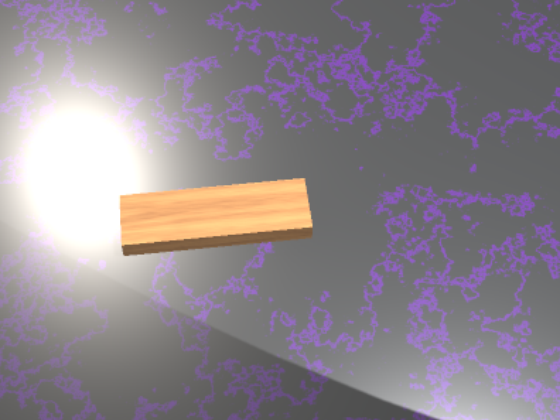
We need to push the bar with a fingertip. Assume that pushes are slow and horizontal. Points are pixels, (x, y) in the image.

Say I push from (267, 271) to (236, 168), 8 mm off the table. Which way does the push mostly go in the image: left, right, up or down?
up

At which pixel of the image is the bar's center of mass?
(215, 216)

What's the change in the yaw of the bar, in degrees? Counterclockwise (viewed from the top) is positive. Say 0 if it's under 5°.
51
